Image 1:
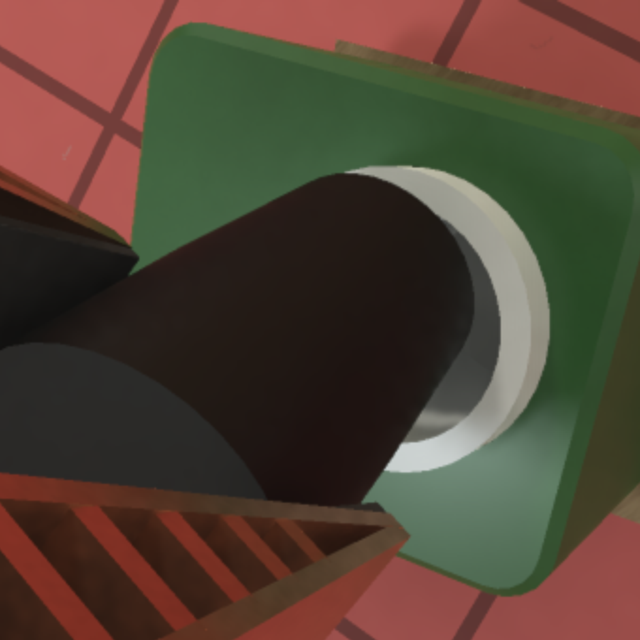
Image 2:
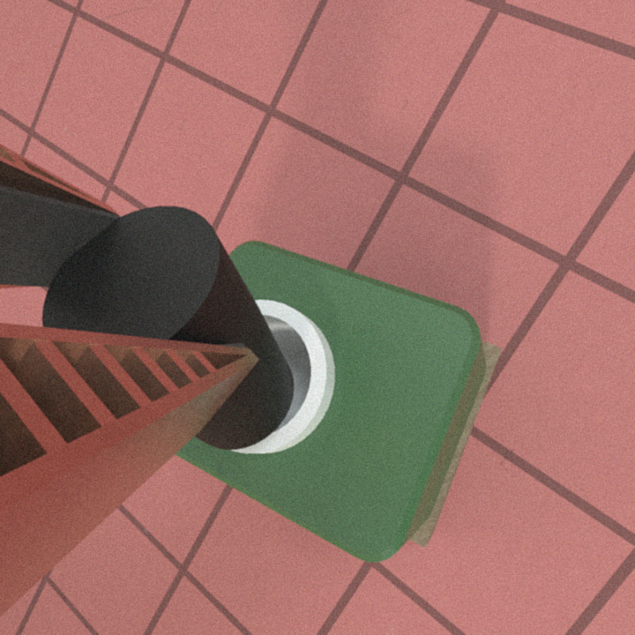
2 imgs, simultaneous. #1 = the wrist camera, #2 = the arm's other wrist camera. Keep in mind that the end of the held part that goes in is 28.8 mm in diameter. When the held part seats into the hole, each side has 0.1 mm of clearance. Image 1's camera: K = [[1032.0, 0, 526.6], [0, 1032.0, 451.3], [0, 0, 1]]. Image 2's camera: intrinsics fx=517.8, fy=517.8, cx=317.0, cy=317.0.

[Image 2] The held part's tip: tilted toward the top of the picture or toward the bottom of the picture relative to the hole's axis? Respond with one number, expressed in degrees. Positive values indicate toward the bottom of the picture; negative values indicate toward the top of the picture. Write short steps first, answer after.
Tip at (240, 394)
30 mm back along its center line: (176, 327)
If it were straight, that would be at (160, 380)
The difference has a component of 55.4 px toward the top of the picture
At about 5.72 px/mm, that's 55.4 / 5.72 = 9.7 mm
Its back end leans asin(9.7 / 30) = 19° that way, so its tip points toward the bottom of the picture
Answer: 19
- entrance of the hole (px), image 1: (387, 324)
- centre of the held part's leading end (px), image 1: (369, 283)
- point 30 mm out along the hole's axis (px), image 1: (233, 364)
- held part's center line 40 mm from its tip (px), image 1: (156, 479)
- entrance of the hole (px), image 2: (253, 374)
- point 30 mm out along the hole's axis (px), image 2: (181, 354)
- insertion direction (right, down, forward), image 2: [0.33, 0.22, 0.92]
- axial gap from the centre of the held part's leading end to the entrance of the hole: 4.3 mm
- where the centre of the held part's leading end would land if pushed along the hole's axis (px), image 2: (248, 396)
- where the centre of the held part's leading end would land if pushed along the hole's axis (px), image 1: (387, 280)
